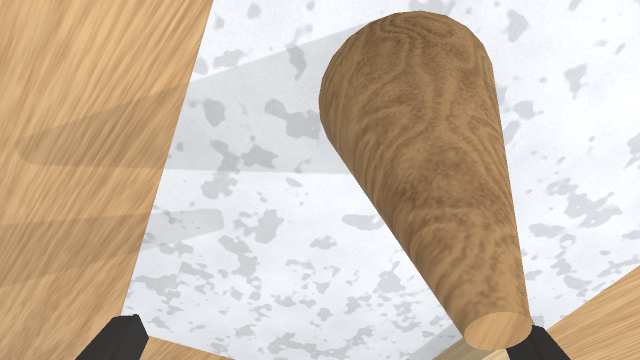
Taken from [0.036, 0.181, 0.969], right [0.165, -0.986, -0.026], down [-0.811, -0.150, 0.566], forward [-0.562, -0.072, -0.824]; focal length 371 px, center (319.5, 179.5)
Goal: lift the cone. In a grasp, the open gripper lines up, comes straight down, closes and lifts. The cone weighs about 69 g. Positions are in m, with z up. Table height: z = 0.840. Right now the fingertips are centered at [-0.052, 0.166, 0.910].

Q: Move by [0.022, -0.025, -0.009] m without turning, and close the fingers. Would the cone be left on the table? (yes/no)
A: yes

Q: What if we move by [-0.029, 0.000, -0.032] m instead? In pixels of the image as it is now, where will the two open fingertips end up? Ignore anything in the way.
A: [187, 296] and [441, 302]

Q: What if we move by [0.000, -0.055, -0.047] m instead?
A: [342, 235] and [599, 239]

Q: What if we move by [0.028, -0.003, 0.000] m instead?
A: [144, 253] and [578, 261]

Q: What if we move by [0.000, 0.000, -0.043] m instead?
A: [193, 221] and [462, 226]

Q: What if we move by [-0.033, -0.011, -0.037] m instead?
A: [218, 295] and [460, 300]

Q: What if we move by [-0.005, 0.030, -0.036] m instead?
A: [100, 231] and [379, 236]
